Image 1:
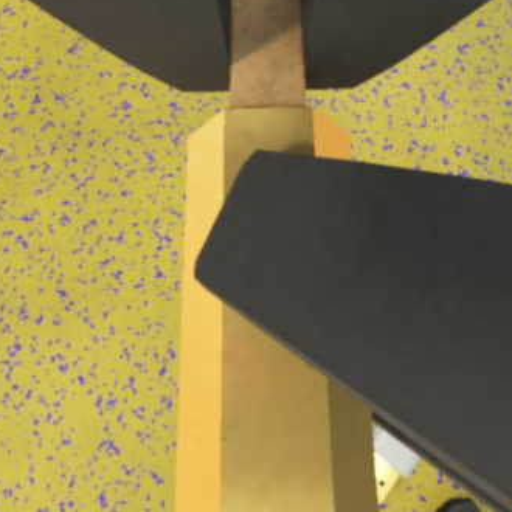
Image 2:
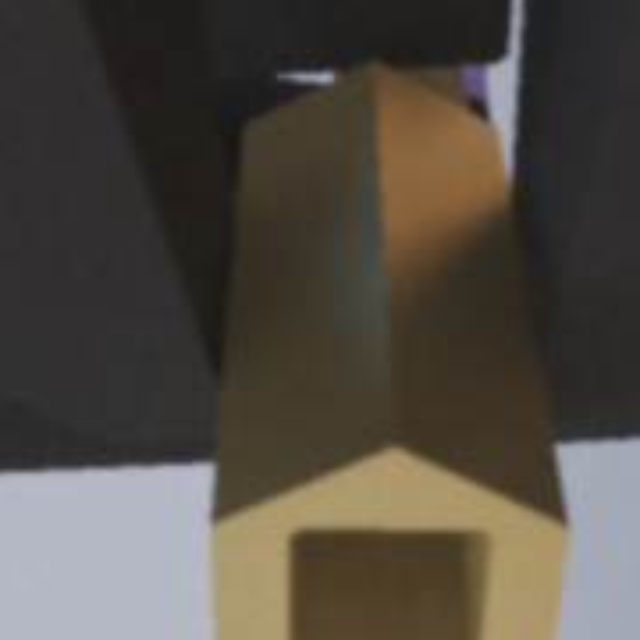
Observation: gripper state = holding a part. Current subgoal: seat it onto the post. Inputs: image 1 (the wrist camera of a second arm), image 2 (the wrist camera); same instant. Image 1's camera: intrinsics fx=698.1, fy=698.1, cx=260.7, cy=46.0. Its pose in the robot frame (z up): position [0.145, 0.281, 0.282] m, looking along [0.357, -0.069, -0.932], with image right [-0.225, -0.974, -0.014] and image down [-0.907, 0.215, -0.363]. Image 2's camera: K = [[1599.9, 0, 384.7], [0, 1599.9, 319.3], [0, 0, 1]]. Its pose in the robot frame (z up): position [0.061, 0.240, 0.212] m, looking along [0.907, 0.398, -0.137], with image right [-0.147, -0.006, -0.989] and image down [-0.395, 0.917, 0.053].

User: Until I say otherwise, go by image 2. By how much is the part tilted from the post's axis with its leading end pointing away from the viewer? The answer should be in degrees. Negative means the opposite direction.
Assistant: 0
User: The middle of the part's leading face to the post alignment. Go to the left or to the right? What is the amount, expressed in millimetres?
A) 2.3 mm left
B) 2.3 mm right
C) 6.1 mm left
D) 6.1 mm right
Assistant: B
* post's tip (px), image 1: (268, 118)
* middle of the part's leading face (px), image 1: (268, 133)
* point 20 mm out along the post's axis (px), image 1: (271, 279)
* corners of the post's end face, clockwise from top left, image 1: (229, 104), (306, 103), (303, 130), (233, 132)
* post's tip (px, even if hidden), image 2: (400, 167)
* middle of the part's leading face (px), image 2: (369, 187)
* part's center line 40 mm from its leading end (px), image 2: (386, 599)
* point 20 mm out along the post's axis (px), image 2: (412, 330)
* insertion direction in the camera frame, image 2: [-0.03, -0.58, 0.81]
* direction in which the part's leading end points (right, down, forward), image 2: [-0.03, -0.58, 0.81]
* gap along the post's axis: 2.9 mm
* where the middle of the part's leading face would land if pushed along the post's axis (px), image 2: (369, 167)
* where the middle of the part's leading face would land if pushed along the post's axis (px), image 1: (268, 111)
